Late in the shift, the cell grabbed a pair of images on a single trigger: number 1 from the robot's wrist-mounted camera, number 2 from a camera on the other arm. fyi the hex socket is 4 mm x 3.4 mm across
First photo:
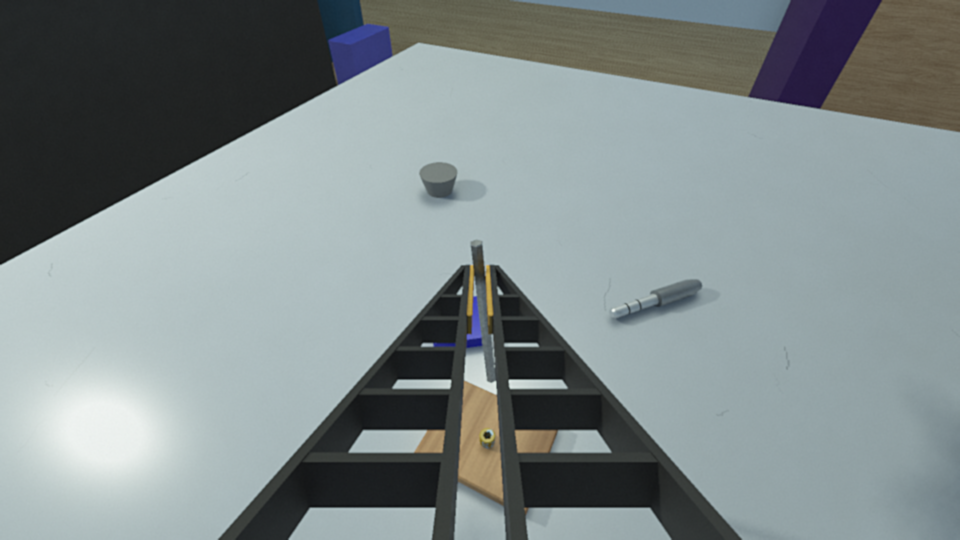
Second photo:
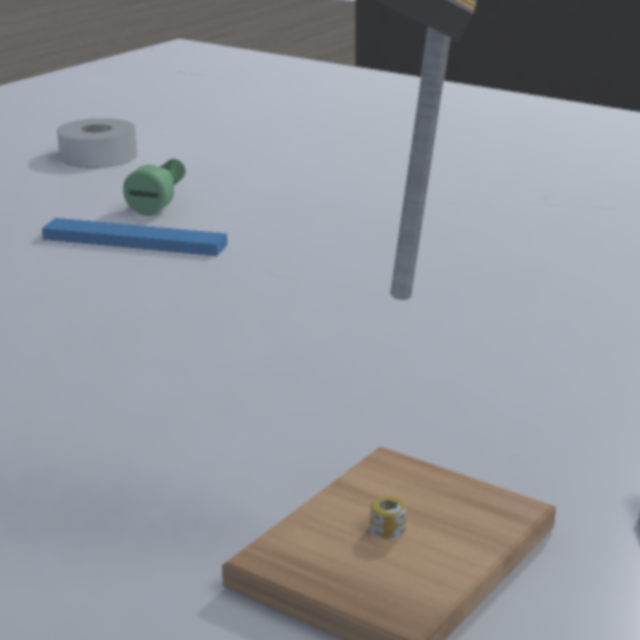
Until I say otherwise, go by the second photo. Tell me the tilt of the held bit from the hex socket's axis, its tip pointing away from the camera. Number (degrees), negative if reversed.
-4
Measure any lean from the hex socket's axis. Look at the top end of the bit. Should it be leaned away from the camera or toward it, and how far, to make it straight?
Toward the camera, 4 degrees
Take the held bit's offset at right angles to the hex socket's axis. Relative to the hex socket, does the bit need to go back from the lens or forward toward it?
Back from the lens, 1.0 mm.
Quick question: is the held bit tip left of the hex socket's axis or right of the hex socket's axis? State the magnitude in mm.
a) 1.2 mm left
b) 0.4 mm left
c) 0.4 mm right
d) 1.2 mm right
d
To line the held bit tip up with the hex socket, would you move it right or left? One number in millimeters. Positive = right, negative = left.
-1.2
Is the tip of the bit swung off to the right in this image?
No.
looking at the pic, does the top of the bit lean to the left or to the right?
right
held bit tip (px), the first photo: (491, 379)
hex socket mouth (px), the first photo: (487, 435)
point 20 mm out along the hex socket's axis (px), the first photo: (488, 412)
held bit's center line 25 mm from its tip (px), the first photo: (486, 330)
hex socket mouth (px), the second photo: (388, 504)
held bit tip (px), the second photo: (400, 297)
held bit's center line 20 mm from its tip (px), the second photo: (417, 181)
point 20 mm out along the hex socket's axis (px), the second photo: (390, 409)
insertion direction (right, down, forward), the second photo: [0.00, 0.89, 0.46]
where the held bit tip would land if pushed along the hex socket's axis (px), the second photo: (395, 508)
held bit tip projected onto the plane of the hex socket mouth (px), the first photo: (489, 432)
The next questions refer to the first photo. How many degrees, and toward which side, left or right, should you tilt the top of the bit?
5 degrees, right
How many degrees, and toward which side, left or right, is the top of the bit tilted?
5 degrees, left
